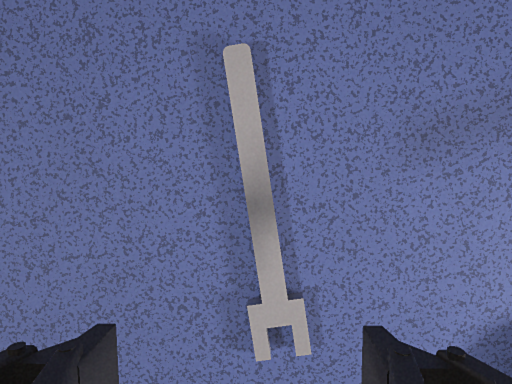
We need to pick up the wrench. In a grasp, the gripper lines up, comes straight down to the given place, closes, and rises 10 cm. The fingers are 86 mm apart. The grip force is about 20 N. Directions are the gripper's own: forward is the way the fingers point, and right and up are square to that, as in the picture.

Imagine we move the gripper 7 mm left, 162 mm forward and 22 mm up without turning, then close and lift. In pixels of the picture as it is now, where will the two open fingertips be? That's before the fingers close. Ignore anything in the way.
(194, 215) and (298, 215)

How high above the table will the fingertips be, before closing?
3 mm

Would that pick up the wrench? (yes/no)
yes
